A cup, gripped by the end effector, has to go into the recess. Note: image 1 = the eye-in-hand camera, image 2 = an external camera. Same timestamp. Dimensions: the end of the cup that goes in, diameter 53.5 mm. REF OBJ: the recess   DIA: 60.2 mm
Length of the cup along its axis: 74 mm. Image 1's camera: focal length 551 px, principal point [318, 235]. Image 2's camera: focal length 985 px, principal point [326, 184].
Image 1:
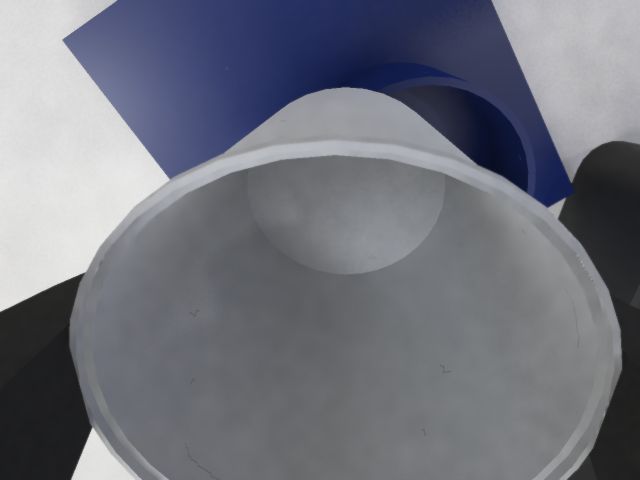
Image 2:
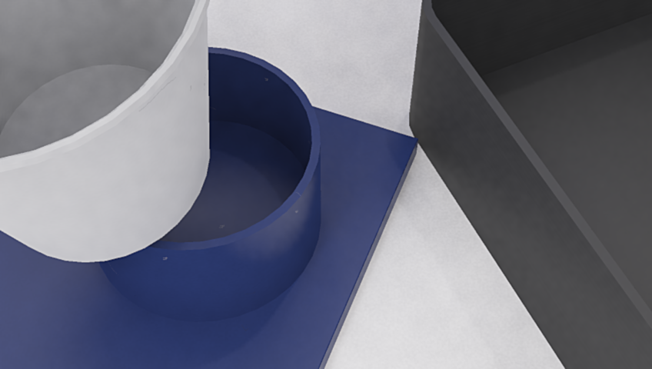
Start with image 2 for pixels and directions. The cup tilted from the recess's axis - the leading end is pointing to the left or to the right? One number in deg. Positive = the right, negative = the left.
6

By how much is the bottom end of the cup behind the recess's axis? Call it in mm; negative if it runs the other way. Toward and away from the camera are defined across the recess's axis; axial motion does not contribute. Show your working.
Image 2: leading end at [99, 157], recess at [193, 140]
Image 1: leading end at [345, 189], recess at [423, 195]
Let g be the gap along the axis, d the offset away from image 2's camera, and s the offset to the right in image 2
s ≈ -23.2 mm
In image 2 it looks -0.2 mm out along the axis: 0.61 g + 0.79 d + 0.06 s = -0.2
In image 1 it looks -13.8 mm out along the axis: 0.41 g - 0.45 d + 0.79 s = -13.8
Solving: g = 6.9 mm, d = -3.8 mm
So: -3.8

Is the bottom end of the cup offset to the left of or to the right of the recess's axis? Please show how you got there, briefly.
Leading end at [99, 157], recess at [193, 140]
Gap along the axis ≈ 6.7 mm
Pushed straight in, it lands at [104, 174]
Its miss has a component of 94.1 px to the left
Scale that way ≈ 4.06 px/mm
Offset = 94.1 / 4.06 = 23.2 mm
So: Left

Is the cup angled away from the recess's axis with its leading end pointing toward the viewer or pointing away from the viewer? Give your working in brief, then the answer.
Leading end at [99, 157]
50 mm back along its center line: [33, 43]
If it were straight, that would be at [52, 9]
The difference has a component of 26.5 px toward the viewer
At about 3.6 px/mm, that's 26.5 / 3.6 = 7.4 mm
Its back end leans asin(7.4 / 50) = 9° that way, so its leading end points away from the viewer
So: Away
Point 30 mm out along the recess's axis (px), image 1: [457, 236]
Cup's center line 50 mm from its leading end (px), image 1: [341, 301]
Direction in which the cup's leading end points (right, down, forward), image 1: [0.06, -0.48, 0.87]
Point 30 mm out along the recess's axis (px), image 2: [178, 61]
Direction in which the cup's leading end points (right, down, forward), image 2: [0.05, 0.42, 0.91]
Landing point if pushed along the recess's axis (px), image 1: [342, 182]

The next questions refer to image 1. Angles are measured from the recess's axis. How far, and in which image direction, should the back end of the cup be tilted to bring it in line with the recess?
8° to the right
